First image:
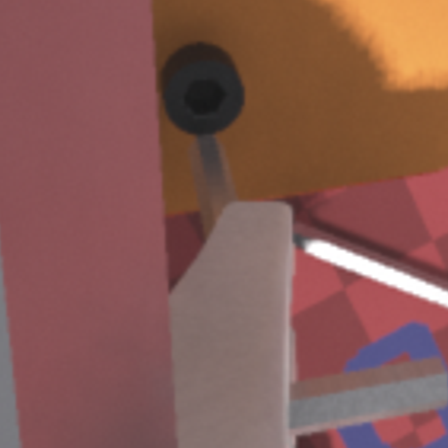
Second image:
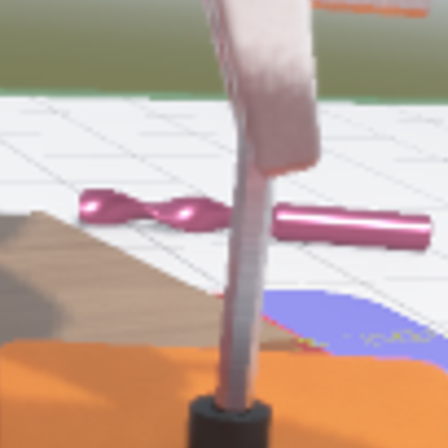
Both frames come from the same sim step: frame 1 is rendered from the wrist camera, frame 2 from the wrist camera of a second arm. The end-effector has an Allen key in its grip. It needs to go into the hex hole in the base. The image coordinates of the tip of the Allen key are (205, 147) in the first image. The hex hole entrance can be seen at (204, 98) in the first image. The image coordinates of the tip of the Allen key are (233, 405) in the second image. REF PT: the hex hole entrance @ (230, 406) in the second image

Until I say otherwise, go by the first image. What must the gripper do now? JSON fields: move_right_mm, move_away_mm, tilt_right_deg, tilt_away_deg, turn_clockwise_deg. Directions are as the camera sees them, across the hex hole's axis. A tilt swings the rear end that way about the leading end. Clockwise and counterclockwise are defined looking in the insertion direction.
{"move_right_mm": 1.2, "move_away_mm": -4.2, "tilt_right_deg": 1, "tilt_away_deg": -4, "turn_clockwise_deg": -2}
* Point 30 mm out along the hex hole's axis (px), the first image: (254, 267)
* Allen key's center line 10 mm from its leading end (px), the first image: (219, 205)
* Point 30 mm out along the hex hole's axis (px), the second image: (261, 56)
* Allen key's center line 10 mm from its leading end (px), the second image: (244, 296)
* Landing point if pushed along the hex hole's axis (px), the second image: (232, 422)
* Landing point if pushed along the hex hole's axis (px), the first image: (203, 140)
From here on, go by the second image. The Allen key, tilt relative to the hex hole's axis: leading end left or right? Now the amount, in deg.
0°
